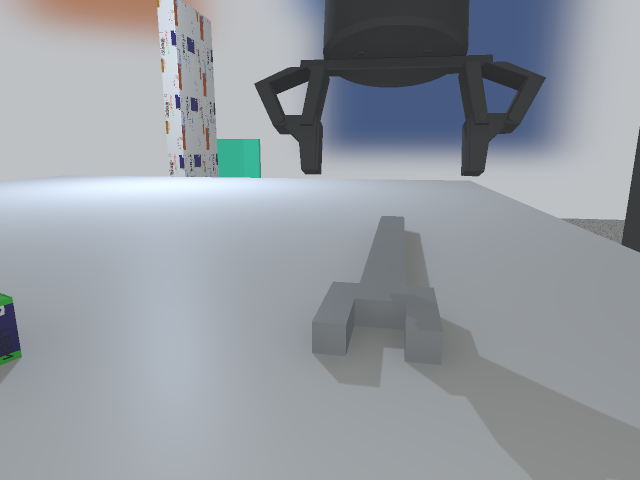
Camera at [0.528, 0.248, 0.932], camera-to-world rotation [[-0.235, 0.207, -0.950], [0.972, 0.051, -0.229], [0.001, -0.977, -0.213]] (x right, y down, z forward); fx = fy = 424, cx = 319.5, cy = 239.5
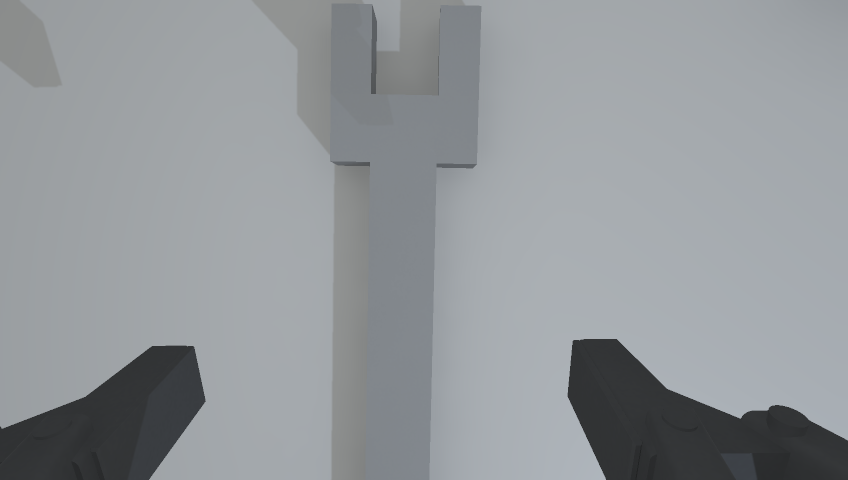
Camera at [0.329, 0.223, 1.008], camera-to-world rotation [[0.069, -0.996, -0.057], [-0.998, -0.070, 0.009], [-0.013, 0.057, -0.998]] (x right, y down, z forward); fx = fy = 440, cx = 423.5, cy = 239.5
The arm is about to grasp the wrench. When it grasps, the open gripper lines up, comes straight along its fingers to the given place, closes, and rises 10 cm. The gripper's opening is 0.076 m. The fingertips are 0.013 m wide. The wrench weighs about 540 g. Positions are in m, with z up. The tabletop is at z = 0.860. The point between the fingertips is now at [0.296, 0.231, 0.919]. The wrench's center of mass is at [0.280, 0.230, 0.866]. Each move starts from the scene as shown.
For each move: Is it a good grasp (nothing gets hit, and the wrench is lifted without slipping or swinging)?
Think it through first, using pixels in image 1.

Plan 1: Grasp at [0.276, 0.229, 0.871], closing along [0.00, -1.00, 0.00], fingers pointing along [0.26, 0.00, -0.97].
Open fingertips: [325, 247] and [451, 254]
Their height above the table: 0.011 m
Way in: clear.
The fingers overlap it by 0.003 m from their tips.
Width at the pads: 0.020 m
Once gripped, the pads press on it about 5° from head-on.
Weight: about 540 g
Center of mass: [387, 260]
The pads can hold that.
Answer: Yes.

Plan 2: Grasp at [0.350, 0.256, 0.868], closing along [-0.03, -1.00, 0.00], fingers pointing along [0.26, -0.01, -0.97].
Open fingertips: [348, 293] and [533, 310]
Their height above the table: 0.008 m
Way in: a finger hits the wrench at [349, 282].
Answer: No.

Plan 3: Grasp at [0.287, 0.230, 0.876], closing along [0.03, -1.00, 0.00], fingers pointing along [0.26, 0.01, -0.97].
Open fingertips: [322, 244] and [456, 250]
Their height above the table: 0.016 m
Way in: clear.
Between the pads: nothing. They close 0.002 m short of it.
Answer: No.

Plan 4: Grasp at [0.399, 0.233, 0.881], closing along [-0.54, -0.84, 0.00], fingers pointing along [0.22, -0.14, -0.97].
Open fingertips: [292, 284] and [479, 350]
Their height above the table: 0.021 m
Way in: clear.
Between the pads: nothing. They close 0.007 m short of it.
Answer: No.

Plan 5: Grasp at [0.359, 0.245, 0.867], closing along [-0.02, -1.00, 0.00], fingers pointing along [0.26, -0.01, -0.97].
Open fingertips: [319, 301] and [507, 318]
Their height above the table: 0.007 m
Way in: clear.
The fingers overlap it by 0.007 m from their tips.
Width at the pads: 0.046 m
Once gripped, the pads press on it about 5° from head-on.
Weight: about 540 g
Center of mass: [387, 260]
That's more twist than the pads can resist.
Answer: No.

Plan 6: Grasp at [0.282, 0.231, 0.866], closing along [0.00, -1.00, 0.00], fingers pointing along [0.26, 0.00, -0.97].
Open fingertips: [327, 258] and [456, 266]
Their height above the table: 0.006 m
Way in: clear.
The fingers overlap it by 0.008 m from their tips.
Width at the pads: 0.020 m
Once gripped, the pads press on it head-on.
Weight: about 540 g
Center of mass: [387, 260]
The pads can hold that.
Answer: Yes.

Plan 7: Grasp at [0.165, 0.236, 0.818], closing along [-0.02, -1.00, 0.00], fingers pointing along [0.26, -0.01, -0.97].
Open fingertips: [360, 278] and [448, 285]
Their height above the table: -0.042 m
Way in: a finger hits the table at [355, 228].
Answer: No.
